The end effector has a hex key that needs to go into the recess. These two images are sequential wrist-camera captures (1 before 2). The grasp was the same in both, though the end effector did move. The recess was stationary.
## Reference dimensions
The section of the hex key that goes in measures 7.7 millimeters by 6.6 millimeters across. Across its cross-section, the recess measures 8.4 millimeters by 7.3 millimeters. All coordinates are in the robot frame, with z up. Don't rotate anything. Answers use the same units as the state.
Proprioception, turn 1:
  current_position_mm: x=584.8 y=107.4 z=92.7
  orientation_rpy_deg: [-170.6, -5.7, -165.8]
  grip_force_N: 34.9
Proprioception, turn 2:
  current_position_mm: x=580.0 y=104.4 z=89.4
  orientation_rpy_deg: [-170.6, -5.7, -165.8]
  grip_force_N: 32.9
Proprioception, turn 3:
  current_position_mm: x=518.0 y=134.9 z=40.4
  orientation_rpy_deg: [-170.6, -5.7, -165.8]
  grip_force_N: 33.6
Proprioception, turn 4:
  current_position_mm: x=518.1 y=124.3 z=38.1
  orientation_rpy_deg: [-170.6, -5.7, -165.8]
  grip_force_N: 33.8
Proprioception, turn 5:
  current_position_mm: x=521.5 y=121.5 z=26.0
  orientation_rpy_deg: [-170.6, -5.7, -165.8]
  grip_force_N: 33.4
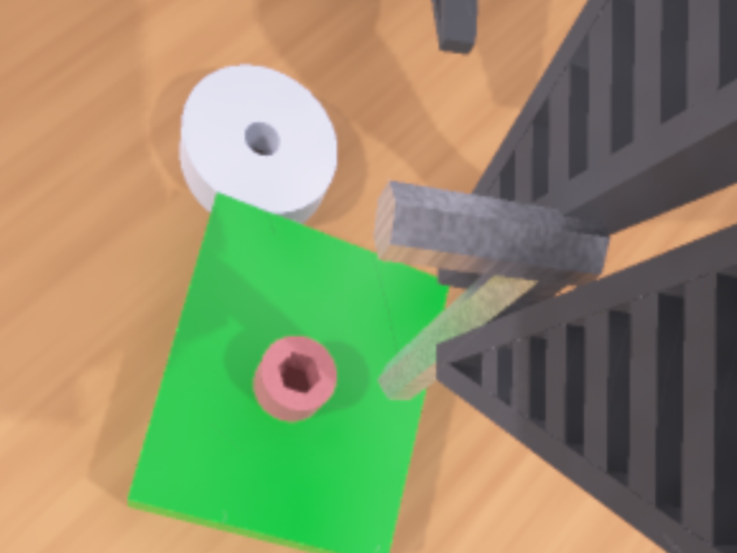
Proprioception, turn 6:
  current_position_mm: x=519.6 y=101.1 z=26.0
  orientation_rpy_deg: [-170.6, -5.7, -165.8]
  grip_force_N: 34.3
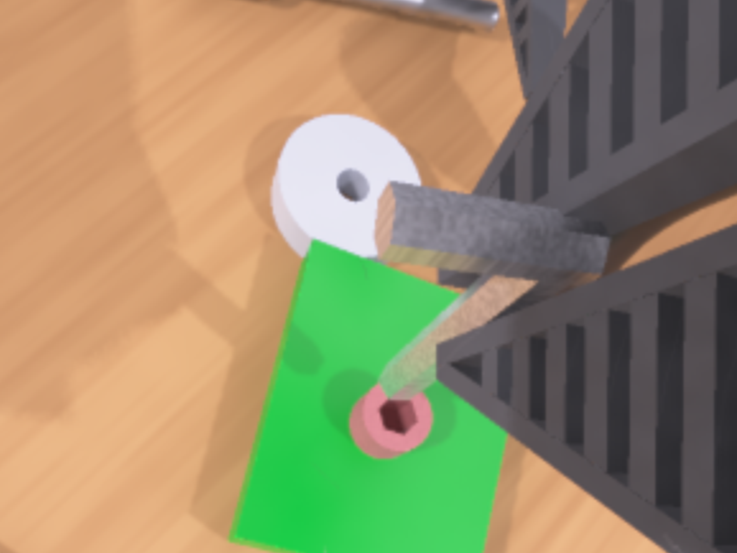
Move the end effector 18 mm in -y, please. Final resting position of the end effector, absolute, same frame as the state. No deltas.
x=519.6 y=83.1 z=26.0

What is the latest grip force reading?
34.3 N
